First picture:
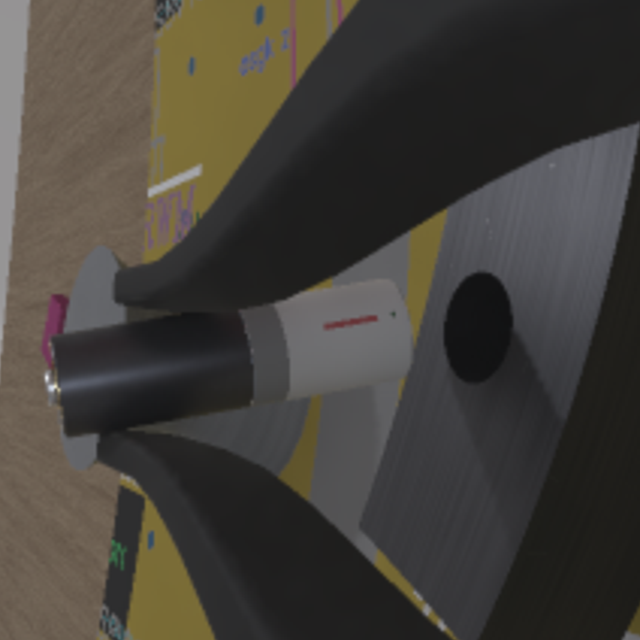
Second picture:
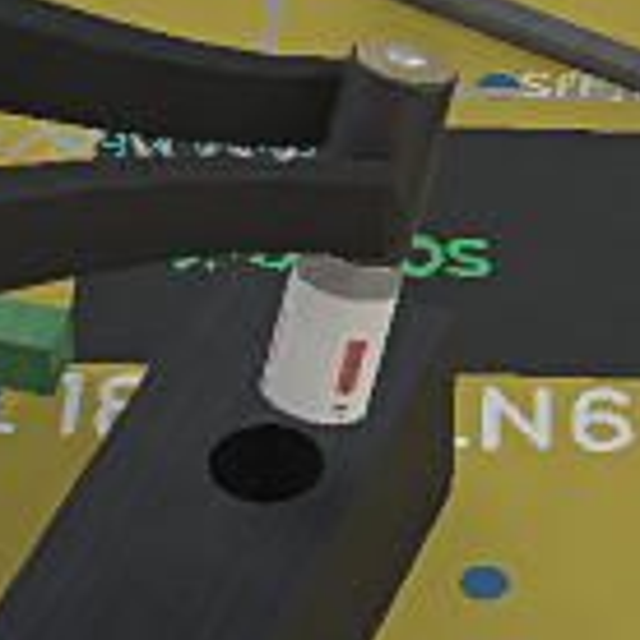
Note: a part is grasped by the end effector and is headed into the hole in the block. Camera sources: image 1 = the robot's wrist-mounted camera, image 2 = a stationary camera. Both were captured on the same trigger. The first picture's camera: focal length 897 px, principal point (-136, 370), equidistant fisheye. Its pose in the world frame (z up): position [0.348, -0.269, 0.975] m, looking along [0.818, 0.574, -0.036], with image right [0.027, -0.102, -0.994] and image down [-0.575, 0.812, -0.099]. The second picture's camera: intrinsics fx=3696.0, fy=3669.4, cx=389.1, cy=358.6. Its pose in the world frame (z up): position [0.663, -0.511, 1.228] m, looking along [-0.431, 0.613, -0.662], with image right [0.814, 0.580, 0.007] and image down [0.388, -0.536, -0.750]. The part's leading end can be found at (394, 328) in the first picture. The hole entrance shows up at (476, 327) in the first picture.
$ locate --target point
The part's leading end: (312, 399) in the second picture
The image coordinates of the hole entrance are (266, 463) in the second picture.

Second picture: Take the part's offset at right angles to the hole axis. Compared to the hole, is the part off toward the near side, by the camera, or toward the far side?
Toward the far side, 1.0 mm.

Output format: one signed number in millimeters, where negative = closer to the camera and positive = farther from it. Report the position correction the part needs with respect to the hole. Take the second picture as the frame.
-1.0

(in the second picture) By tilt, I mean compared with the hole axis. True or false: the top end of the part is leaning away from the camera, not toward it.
True

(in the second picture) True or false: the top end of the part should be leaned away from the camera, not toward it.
False

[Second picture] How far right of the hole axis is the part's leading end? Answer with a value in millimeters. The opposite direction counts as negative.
6.3

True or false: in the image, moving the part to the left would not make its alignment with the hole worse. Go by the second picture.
True
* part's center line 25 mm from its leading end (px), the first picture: (232, 357)
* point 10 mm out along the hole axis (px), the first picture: (424, 318)
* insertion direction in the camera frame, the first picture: [0.99, 0.10, 0.04]
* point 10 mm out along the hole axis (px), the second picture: (265, 408)
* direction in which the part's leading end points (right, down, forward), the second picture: [-0.24, 0.87, 0.43]
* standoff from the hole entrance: 10.7 mm
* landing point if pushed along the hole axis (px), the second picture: (313, 457)
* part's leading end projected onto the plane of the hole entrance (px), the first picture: (449, 337)
